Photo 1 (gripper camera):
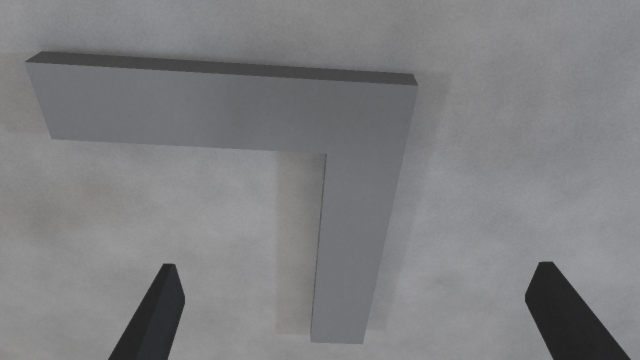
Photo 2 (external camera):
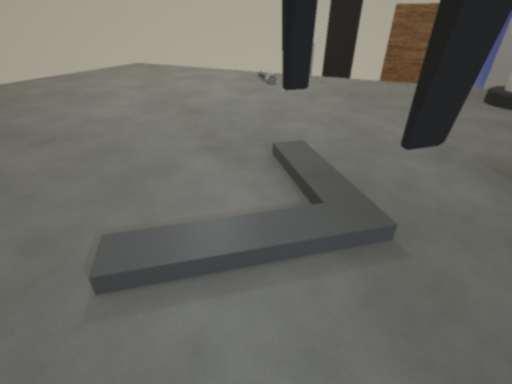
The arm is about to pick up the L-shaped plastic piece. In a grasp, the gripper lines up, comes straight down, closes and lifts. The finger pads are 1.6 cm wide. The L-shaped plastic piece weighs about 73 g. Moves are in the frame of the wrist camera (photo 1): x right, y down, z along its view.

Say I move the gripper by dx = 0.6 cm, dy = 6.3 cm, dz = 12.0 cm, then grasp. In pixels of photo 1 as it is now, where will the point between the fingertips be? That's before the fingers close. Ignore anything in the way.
[348, 340]

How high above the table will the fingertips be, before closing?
0.8 cm

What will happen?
It's held firmly, and lifts cleanly.

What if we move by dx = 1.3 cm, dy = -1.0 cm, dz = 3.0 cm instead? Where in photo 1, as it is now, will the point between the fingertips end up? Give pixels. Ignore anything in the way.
[387, 229]

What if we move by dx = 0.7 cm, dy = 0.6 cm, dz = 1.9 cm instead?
[373, 284]

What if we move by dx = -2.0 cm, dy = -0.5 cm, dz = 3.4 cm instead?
[292, 242]

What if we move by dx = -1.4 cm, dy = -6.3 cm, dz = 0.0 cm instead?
[306, 47]

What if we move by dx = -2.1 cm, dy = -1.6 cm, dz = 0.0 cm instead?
[280, 221]

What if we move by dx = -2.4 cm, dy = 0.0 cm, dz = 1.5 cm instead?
[273, 268]

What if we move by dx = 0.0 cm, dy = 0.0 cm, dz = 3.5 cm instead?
[347, 256]
